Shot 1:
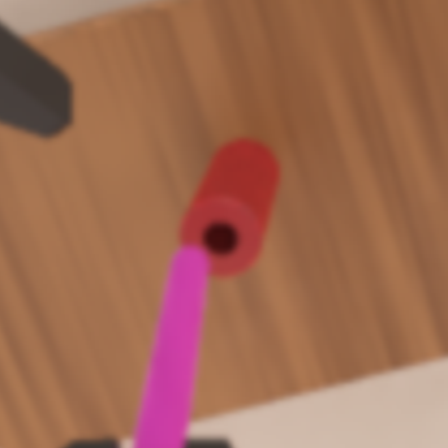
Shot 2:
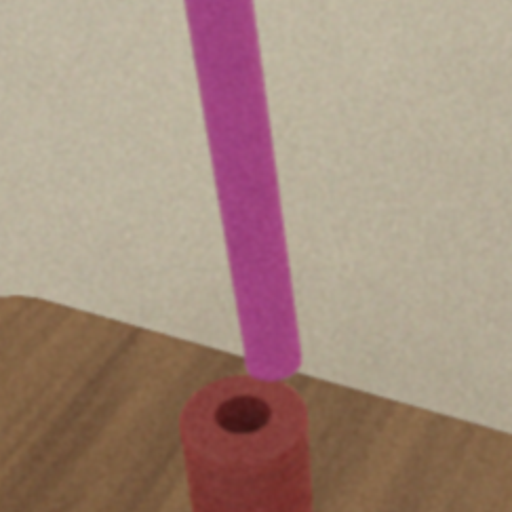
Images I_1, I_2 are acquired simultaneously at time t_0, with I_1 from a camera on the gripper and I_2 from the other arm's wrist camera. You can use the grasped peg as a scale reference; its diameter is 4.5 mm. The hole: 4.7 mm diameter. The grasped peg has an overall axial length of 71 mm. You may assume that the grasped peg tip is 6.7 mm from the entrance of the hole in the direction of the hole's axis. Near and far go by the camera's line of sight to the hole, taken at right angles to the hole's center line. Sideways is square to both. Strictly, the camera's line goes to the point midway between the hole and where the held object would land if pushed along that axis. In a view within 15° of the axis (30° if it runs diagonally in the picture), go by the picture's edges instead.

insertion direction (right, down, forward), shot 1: [-0.02, -0.36, 0.93]
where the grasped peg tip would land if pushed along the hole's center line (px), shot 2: [278, 423]
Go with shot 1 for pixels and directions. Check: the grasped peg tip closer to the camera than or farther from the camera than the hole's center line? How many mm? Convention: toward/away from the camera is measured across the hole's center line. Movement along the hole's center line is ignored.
2.2 mm farther
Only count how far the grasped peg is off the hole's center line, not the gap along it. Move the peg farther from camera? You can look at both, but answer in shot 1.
No
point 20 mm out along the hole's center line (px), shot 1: [199, 295]
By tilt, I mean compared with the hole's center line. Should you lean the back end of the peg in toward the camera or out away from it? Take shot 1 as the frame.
away
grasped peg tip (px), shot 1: [190, 264]
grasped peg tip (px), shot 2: [274, 362]
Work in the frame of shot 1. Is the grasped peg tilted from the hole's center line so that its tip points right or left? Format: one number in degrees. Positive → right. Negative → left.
-4
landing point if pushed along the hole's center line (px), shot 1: [197, 246]
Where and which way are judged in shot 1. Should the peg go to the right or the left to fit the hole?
It should go to the right.
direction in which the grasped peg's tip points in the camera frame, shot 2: [0.10, 0.75, 0.65]
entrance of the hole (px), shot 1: [220, 238]
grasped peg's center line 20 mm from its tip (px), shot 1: [179, 327]
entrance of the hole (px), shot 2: [243, 414]
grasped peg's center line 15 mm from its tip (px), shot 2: [249, 198]
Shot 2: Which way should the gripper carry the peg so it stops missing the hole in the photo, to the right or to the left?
It should carry it to the left.
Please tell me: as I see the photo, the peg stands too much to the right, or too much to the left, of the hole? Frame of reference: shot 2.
Too much to the right
